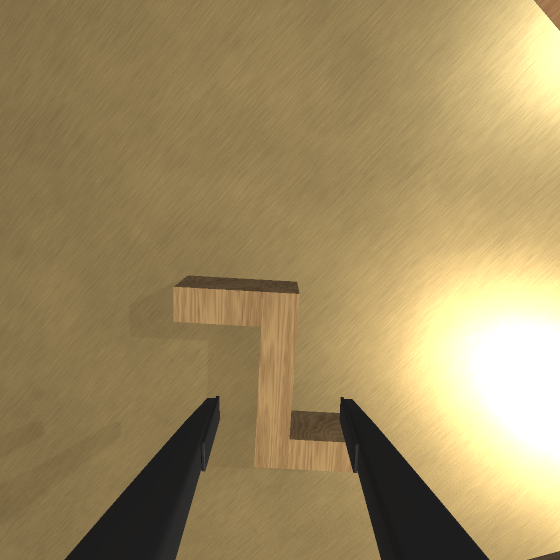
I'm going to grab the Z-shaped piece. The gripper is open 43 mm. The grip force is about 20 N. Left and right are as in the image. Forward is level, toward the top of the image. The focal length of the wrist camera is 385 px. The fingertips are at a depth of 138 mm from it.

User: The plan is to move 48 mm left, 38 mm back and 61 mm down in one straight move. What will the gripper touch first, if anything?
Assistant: Nothing

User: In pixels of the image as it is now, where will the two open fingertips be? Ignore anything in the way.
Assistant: (150, 411) and (230, 412)

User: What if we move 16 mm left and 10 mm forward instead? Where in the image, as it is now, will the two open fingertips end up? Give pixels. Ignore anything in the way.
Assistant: (174, 381) and (296, 383)

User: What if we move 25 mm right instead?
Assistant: (290, 407) and (410, 408)

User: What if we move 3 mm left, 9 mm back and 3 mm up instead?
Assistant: (212, 433) and (333, 435)

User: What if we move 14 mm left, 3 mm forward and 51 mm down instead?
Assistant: (207, 346) and (295, 347)

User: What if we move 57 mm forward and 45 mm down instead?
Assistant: (231, 237) and (328, 238)

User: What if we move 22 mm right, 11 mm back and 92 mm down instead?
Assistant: (281, 343) and (353, 344)

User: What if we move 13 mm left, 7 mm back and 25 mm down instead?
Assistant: (198, 392) and (299, 393)

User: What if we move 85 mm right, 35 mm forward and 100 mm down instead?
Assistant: (387, 265) and (460, 266)
